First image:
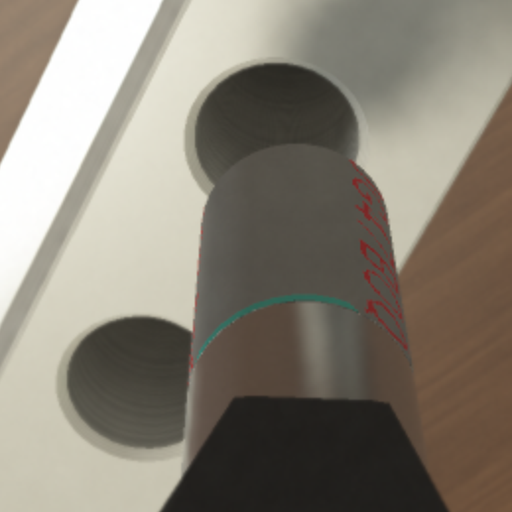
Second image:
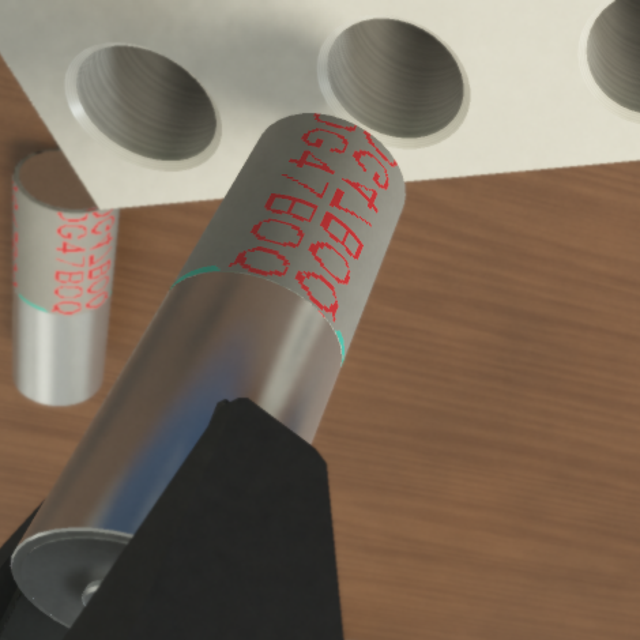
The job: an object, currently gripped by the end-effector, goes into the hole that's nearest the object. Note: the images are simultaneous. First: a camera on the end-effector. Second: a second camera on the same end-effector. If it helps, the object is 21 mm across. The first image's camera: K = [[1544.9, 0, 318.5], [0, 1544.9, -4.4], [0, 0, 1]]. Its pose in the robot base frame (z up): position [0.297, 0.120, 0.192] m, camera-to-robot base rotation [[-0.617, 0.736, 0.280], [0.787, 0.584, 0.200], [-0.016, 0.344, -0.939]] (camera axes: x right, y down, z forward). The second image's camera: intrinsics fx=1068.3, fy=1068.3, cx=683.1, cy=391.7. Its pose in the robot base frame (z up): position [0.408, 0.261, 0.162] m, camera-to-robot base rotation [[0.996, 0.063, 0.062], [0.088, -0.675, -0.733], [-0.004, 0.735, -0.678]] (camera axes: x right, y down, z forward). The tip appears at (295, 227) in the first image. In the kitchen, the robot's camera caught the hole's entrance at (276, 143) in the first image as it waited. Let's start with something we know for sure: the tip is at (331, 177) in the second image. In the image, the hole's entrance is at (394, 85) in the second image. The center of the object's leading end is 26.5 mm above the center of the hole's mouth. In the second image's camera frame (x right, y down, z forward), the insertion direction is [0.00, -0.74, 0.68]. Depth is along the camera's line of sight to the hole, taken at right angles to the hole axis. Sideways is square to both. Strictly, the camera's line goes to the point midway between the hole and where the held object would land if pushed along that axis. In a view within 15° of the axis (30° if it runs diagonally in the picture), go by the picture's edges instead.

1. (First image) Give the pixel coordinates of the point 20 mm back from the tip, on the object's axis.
(299, 322)
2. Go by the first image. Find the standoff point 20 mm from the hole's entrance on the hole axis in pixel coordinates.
(269, 217)
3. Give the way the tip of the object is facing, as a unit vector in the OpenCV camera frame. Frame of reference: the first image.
[-0.03, -0.33, 0.94]
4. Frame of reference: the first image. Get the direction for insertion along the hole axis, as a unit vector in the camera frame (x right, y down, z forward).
[0.02, -0.34, 0.94]
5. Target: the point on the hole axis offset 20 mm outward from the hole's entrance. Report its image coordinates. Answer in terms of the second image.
(368, 159)
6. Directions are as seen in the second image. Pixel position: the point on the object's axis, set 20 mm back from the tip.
(287, 267)
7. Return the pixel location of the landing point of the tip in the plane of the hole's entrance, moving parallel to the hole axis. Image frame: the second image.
(369, 76)
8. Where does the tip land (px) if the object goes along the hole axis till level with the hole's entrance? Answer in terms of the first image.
(301, 127)
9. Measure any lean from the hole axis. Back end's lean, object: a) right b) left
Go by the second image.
b
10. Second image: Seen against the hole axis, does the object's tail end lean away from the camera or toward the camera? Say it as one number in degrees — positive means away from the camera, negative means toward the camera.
-1
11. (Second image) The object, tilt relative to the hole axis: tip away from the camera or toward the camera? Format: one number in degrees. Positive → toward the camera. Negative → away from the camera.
-1
